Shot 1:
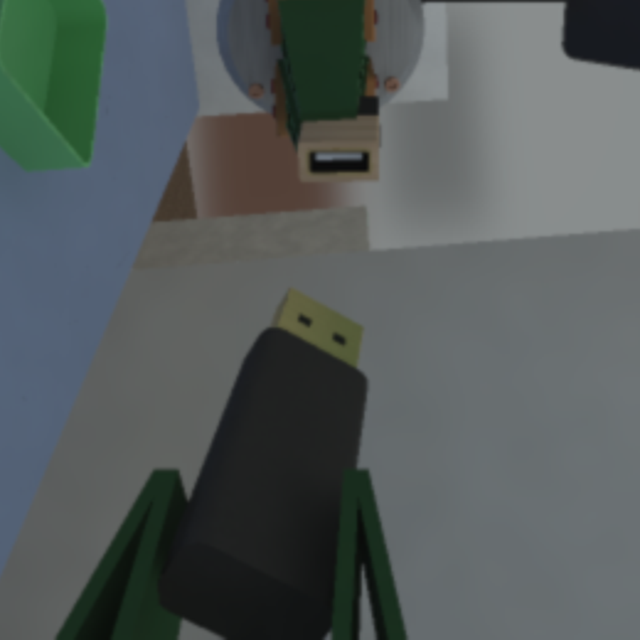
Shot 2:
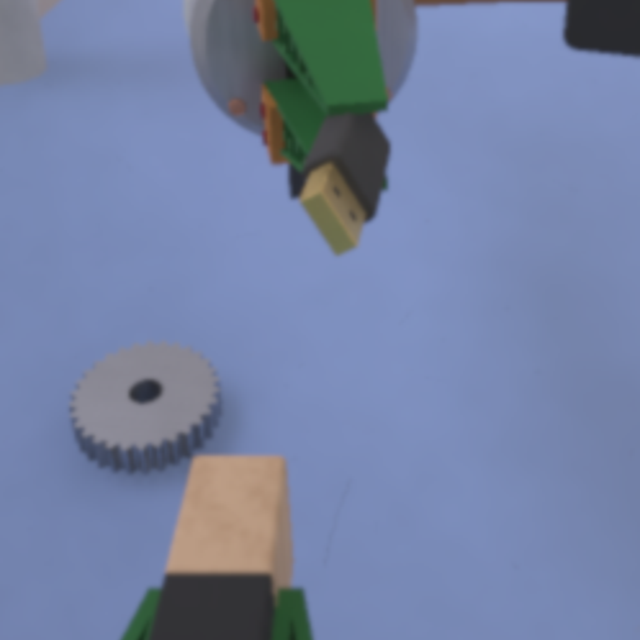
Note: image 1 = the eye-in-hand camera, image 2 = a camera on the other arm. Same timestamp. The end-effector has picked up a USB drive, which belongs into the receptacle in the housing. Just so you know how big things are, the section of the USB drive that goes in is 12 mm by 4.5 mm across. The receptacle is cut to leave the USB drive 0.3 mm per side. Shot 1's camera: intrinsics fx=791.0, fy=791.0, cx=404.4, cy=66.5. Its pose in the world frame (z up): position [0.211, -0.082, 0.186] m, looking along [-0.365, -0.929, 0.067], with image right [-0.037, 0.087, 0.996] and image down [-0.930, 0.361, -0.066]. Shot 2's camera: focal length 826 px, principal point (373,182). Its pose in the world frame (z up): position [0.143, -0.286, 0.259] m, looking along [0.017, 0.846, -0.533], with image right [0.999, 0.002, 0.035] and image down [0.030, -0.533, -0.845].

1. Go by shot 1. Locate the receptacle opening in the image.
(339,162)

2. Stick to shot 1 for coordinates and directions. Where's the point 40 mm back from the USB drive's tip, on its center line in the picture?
(255,565)

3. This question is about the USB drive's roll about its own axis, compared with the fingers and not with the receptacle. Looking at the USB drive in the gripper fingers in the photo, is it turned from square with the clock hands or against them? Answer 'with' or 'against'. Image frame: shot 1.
with

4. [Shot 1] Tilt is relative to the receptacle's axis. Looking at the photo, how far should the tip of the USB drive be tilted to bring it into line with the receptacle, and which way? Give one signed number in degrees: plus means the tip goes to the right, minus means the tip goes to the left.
-5°

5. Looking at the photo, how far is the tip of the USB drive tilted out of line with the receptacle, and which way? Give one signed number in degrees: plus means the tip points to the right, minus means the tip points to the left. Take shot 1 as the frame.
5°

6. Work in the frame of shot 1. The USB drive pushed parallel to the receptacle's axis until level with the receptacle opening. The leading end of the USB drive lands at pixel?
(340,136)

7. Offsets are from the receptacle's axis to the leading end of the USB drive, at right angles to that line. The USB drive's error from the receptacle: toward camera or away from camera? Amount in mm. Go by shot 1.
Toward camera, 6.0 mm.

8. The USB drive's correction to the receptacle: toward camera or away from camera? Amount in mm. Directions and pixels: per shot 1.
Away from camera, 6.0 mm.

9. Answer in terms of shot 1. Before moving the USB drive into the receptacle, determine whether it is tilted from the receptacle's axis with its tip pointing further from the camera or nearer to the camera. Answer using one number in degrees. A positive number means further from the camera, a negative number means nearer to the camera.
5

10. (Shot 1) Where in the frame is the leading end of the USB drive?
(320,317)

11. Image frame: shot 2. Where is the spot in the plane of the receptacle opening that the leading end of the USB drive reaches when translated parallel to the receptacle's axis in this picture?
(302,510)

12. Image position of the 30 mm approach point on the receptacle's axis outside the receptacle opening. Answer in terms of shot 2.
(275,331)

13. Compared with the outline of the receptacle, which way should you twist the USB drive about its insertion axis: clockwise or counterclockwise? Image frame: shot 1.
Twist it counterclockwise.

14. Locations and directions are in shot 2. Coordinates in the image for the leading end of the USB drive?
(328,224)

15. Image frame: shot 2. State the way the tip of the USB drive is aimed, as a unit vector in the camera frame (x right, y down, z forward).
[-0.10, 0.41, -0.90]

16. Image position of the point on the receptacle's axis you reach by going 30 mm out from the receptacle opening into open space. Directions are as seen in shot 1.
(330,243)

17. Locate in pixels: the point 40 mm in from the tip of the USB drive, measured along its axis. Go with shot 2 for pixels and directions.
(357,137)

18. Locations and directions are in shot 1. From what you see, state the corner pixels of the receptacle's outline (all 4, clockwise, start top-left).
(308,151), (368,150), (369,172), (309,173)

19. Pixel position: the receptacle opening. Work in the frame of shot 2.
(245,513)

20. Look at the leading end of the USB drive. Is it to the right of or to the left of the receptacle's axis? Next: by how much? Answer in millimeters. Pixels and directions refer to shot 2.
Right, 5.9 mm

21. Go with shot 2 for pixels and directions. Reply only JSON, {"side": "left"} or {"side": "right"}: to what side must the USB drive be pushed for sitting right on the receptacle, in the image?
{"side": "left"}

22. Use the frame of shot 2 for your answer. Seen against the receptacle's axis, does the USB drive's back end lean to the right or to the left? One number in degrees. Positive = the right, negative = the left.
7

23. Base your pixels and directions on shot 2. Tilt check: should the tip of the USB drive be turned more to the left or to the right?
right
